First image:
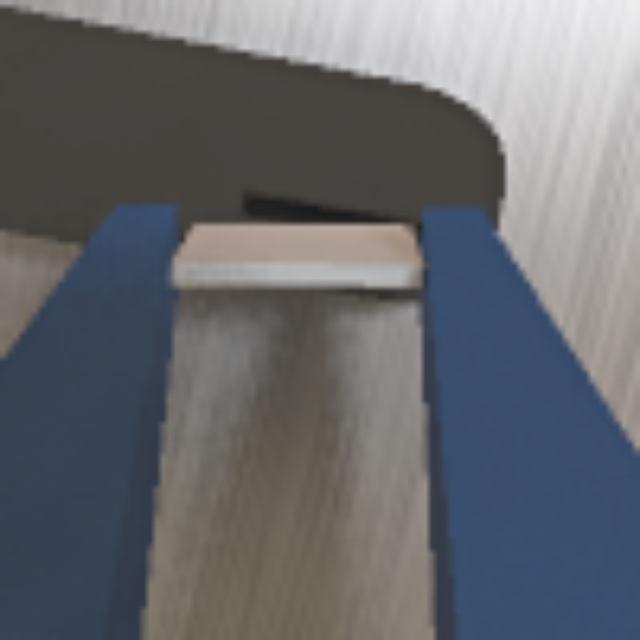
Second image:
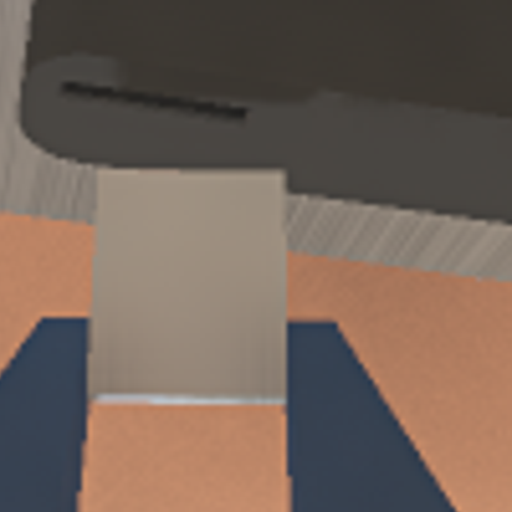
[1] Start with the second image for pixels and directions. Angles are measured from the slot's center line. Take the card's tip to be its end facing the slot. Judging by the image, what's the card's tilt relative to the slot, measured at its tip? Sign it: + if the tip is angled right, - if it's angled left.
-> -2°
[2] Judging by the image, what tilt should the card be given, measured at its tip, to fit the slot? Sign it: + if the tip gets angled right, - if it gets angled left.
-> 2°
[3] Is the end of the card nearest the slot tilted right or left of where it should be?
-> left
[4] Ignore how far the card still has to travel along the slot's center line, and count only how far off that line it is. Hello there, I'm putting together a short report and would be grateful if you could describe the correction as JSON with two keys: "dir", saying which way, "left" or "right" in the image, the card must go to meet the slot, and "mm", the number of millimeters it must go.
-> {"dir": "left", "mm": 5.4}
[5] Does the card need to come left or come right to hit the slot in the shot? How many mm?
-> Left, 5.4 mm
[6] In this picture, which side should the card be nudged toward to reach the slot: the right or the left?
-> It should be nudged toward the left.
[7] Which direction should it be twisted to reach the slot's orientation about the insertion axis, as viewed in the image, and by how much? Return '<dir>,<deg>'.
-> clockwise,10
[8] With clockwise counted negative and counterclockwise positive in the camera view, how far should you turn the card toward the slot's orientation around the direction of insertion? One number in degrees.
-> -10°
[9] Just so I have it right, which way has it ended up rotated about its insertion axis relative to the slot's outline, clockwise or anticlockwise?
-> Anticlockwise
